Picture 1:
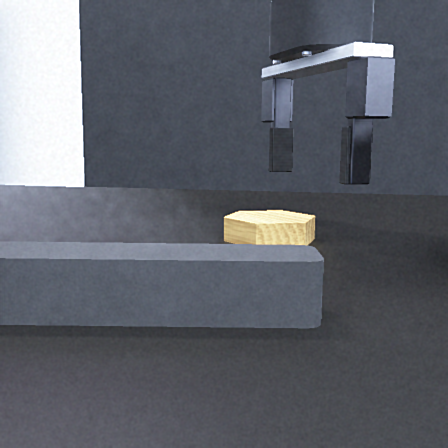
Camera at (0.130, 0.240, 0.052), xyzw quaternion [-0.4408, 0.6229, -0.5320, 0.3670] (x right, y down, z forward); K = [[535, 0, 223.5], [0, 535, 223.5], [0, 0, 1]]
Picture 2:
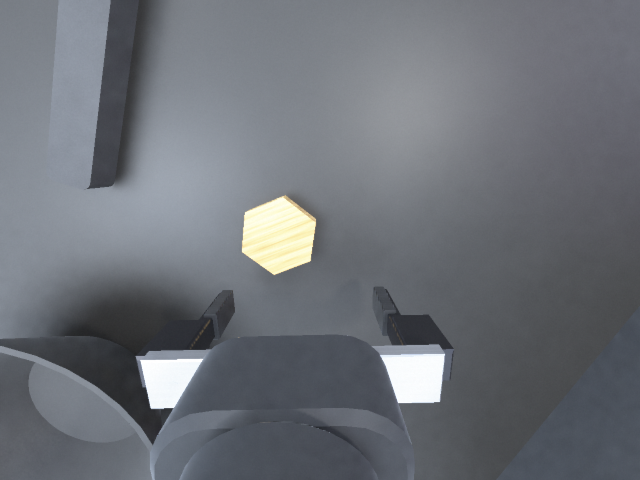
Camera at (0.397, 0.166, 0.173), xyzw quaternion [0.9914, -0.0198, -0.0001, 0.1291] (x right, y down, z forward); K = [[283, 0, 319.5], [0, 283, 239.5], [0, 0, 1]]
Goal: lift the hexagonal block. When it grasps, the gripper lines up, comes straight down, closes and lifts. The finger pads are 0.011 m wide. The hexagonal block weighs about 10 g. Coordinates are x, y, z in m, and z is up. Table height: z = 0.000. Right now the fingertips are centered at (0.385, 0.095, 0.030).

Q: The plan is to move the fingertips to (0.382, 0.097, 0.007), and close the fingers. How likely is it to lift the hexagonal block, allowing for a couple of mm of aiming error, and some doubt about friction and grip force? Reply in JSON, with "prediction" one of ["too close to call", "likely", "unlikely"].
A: {"prediction": "unlikely"}
